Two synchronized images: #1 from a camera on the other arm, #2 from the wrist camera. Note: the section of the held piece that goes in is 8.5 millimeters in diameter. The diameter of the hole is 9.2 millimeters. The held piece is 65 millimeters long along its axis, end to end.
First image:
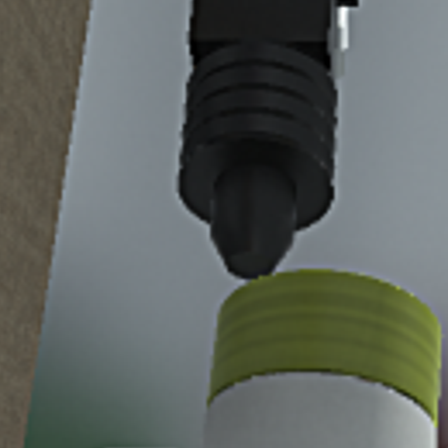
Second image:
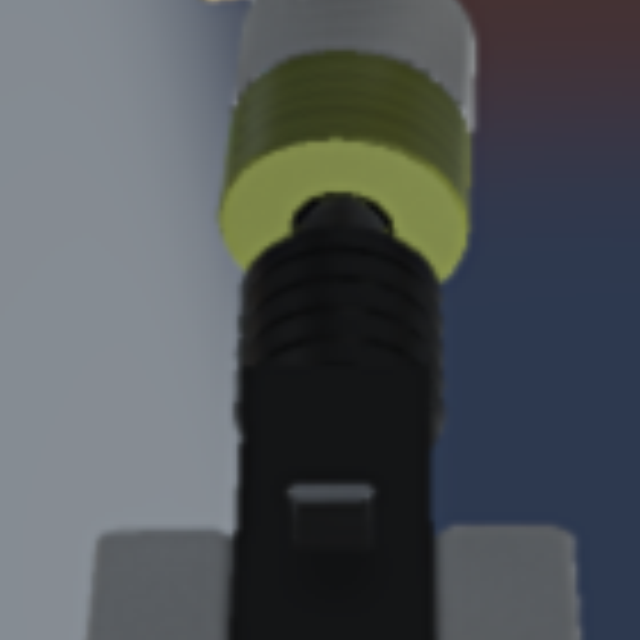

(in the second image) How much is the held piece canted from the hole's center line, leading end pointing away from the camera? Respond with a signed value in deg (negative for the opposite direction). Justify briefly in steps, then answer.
If it were straight, the held piece would be seen about 46° from end-on
It's seen about 43° from end-on
Its tail end leans 46 - 43 = 3° closer to the camera, so its leading end points farther from the camera
So: 3
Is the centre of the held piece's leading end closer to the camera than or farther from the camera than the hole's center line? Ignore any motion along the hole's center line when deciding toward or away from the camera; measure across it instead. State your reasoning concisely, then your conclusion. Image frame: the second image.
The second image: leading end at x=342, y=216, hole at x=342, y=229
The first image: leading end at x=250, y=266, hole at x=329, y=327
Let g be the gap along the axis, d the offset away from the second image's camera, and s the offset to the right in the second image
s ≈ -0.1 mm
In the second image it looks -1.0 mm out along the axis: 0.72 g + 0.69 d = -1.0
In the first image it looks -8.5 mm across the axis (right is positive): 0.99 d + 0.17 s = -8.5
Solving: g = 6.8 mm, d = -8.6 mm
So: Closer
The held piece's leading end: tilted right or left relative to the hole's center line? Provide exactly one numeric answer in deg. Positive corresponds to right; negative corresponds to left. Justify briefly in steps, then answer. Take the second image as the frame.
Leading end at x=342, y=216
30 mm back along its center line: x=338, y=498
If it were straight, that would be at x=316, y=508
The difference has a component of 20.4 px right
At about 13.52 px/mm, that's 20.4 / 13.52 = 1.5 mm
Its tail end leans asin(1.5 / 30) = 3° that way, so its leading end points left
So: -3
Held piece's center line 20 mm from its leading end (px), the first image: x=261, y=110
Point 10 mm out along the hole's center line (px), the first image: x=337, y=240
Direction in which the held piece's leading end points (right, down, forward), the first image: [-0.03, 0.89, -0.46]
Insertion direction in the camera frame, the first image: [-0.07, 0.91, -0.40]
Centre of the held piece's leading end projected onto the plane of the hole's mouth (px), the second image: x=347, y=157
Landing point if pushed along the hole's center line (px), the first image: x=243, y=325
